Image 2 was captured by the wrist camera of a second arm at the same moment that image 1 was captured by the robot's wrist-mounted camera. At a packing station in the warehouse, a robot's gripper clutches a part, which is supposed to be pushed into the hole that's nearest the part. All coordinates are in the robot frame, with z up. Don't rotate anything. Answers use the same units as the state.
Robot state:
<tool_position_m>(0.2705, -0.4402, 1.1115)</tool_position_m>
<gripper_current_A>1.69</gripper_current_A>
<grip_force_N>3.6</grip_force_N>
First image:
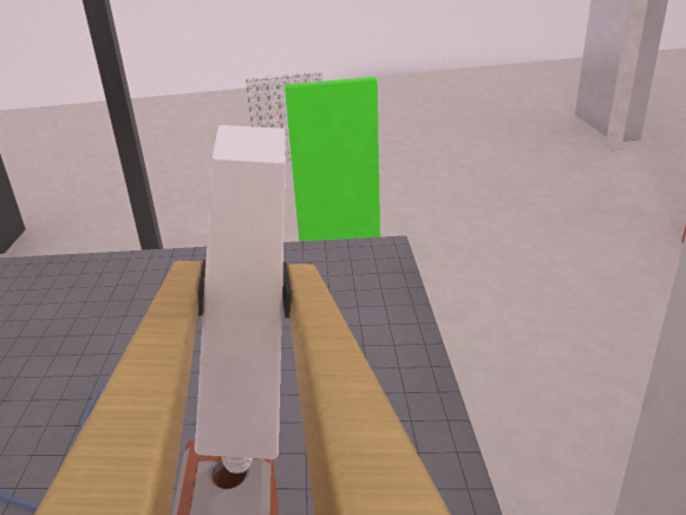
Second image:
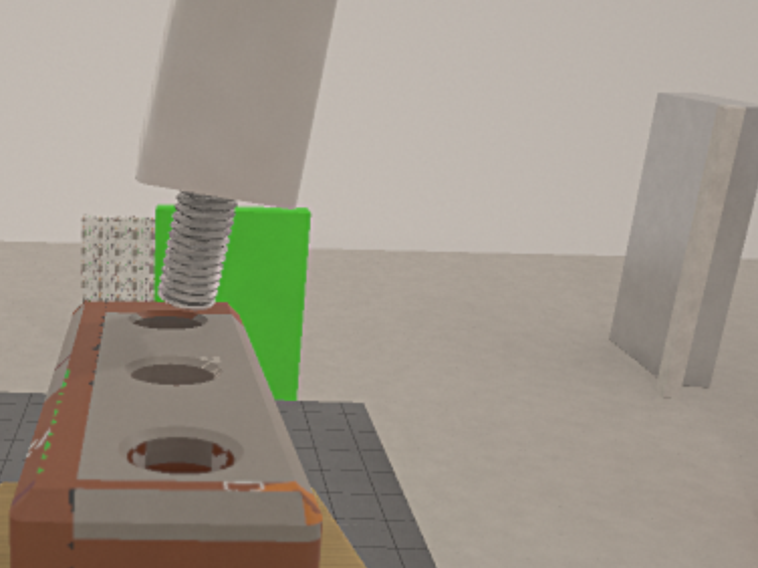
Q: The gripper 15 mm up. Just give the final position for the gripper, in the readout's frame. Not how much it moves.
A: (0.2705, -0.4402, 1.1265)
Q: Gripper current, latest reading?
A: 1.69 A
